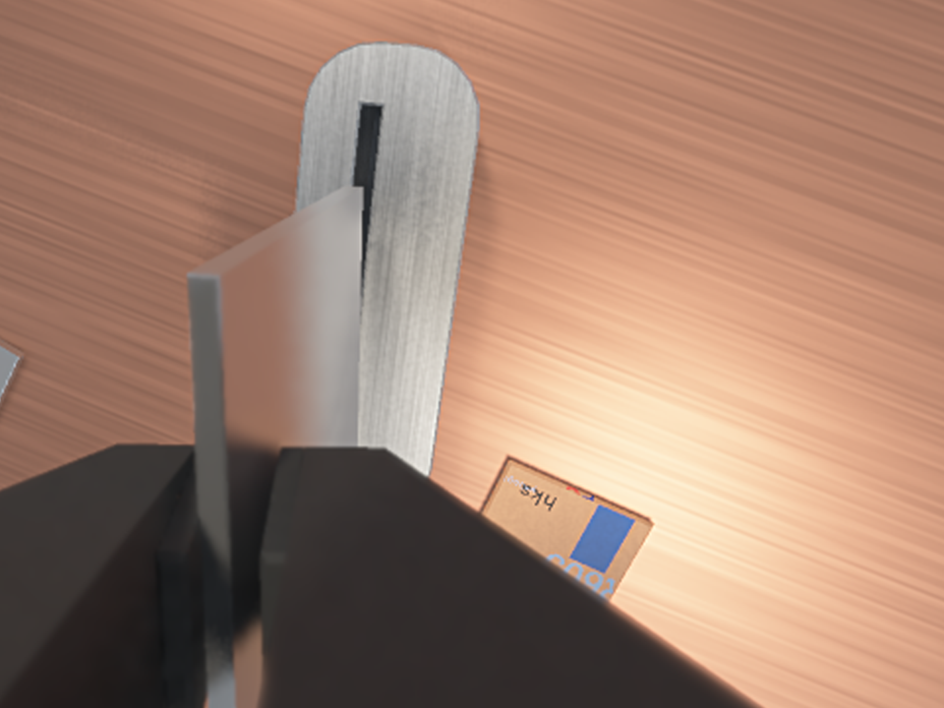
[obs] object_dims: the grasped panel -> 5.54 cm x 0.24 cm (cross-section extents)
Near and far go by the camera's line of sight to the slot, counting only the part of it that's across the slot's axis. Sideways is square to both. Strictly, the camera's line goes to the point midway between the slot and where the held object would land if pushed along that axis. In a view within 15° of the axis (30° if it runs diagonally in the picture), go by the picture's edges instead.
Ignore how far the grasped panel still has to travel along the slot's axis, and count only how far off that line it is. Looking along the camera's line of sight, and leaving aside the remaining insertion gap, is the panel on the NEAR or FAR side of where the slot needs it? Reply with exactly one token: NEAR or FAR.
FAR

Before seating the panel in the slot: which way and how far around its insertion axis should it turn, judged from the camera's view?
clockwise 4.4°

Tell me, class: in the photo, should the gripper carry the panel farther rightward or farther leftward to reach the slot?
It should carry it farther leftward.

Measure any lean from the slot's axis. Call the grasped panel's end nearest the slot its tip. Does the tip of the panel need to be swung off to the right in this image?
No.

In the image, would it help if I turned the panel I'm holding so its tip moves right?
No

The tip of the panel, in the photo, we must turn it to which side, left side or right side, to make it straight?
left

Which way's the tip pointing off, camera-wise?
Toward the camera.
